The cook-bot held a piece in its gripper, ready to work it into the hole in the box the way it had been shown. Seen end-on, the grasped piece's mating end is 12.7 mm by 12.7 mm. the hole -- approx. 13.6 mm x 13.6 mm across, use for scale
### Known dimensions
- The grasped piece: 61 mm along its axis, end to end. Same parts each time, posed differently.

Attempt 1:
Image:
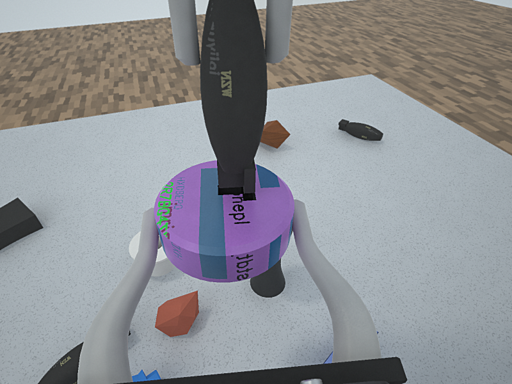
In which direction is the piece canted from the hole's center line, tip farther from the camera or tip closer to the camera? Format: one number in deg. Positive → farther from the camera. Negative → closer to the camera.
0
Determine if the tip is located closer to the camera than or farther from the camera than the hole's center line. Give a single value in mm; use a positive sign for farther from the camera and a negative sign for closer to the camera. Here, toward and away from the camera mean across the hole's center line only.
0
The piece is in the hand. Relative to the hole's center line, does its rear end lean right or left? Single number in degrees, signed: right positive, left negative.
0
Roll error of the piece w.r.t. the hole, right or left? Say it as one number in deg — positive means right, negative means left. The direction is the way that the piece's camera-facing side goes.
0
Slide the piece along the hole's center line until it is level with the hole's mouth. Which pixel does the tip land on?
(236, 189)
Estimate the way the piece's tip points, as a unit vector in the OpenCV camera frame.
[0.00, 0.76, 0.65]

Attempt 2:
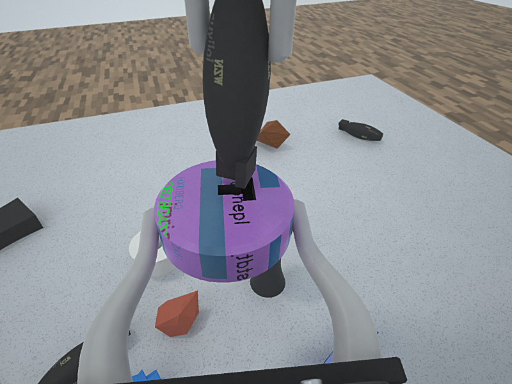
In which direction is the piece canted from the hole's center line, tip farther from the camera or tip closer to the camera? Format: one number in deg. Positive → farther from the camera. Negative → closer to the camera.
-3
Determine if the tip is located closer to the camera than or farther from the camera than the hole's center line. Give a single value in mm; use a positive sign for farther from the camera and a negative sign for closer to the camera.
4
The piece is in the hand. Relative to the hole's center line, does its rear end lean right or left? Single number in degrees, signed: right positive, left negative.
3
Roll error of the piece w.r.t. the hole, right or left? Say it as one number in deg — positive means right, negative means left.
-23
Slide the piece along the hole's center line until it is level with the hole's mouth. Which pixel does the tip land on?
(234, 181)
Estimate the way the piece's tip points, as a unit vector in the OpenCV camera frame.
[-0.05, 0.79, 0.61]

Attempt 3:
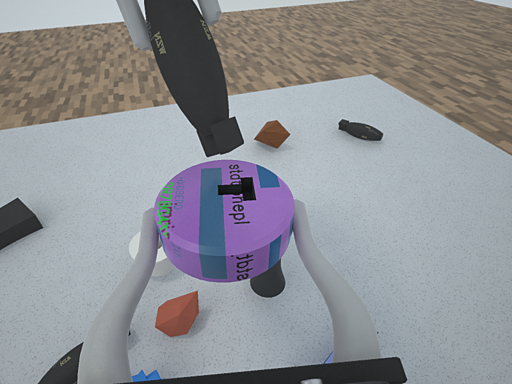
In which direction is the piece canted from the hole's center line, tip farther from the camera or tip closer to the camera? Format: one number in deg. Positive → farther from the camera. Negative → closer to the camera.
-27
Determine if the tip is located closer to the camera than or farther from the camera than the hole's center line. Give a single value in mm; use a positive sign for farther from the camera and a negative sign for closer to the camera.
10
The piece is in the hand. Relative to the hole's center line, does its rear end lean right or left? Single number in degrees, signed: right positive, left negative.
-18
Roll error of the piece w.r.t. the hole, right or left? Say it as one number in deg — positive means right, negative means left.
-27
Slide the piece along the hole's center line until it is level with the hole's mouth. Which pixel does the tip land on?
(224, 172)
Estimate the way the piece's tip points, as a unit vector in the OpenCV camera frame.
[0.33, 0.91, 0.24]

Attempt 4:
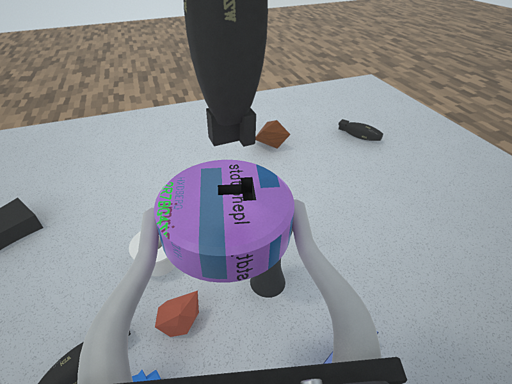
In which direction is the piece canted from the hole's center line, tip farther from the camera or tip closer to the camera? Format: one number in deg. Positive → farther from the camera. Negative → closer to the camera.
2
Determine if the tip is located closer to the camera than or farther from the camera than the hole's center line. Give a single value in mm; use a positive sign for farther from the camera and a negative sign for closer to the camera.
0
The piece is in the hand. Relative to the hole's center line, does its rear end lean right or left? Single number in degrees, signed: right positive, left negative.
0
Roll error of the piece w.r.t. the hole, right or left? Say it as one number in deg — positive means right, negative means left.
18
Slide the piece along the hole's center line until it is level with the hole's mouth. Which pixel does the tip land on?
(231, 189)
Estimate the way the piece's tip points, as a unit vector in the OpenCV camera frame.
[-0.01, 0.73, 0.68]

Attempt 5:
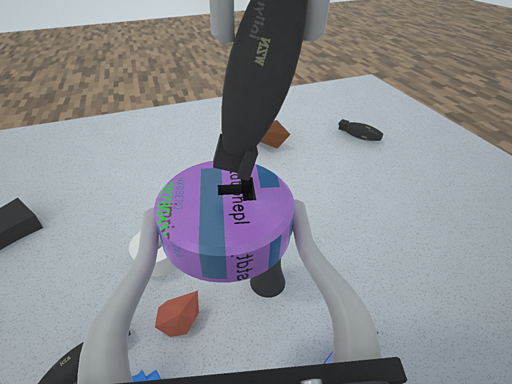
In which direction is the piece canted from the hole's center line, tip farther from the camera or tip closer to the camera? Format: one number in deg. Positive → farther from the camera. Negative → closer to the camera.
-8
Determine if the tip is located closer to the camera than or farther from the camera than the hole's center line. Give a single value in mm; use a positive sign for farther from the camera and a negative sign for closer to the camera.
0
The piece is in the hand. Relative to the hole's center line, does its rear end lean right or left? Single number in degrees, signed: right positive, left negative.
17
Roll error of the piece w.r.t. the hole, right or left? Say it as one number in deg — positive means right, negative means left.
-2
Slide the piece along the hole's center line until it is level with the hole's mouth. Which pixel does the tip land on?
(231, 188)
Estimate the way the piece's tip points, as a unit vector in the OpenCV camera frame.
[-0.28, 0.82, 0.51]

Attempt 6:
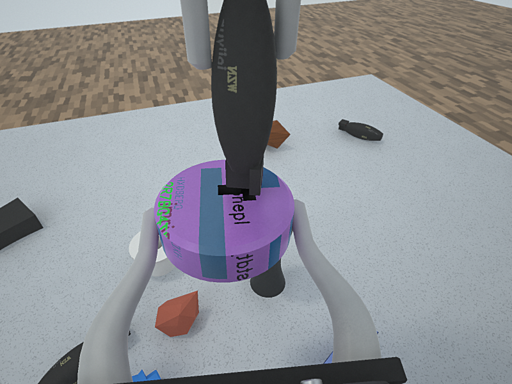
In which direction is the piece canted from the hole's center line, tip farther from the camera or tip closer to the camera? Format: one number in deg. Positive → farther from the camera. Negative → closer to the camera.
-5
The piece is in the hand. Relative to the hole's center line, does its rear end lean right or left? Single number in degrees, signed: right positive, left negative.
0
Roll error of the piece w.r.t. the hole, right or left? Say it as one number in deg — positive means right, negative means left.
-12
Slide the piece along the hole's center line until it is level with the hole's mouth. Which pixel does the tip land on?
(244, 189)
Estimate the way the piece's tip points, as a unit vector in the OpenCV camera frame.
[-0.01, 0.81, 0.59]

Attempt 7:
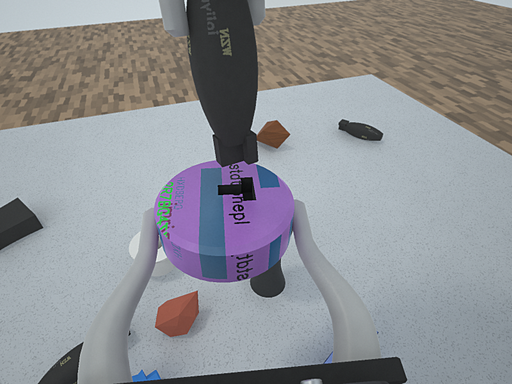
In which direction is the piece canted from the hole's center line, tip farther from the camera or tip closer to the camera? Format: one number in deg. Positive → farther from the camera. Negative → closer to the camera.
-8
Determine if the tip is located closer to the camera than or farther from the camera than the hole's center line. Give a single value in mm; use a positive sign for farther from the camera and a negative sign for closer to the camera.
6
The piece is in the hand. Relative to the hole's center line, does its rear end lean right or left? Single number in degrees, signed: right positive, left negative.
-5
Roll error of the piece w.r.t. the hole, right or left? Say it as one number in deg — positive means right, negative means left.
21
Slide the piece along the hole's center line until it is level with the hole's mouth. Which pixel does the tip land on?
(235, 179)
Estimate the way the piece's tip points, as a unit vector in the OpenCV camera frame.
[0.09, 0.84, 0.54]

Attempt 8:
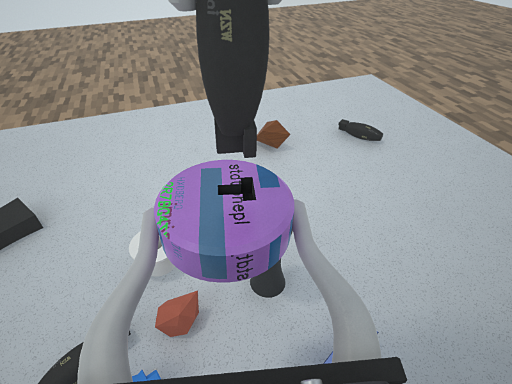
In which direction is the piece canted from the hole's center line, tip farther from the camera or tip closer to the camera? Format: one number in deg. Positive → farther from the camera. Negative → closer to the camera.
0
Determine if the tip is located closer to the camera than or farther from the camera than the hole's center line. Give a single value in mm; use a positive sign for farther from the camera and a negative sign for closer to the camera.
2
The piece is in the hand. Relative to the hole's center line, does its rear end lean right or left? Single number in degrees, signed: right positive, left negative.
0
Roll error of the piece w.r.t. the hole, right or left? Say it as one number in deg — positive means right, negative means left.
3
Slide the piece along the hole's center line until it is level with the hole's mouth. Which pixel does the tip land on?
(235, 185)
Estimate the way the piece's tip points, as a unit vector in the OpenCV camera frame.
[0.00, 0.76, 0.65]
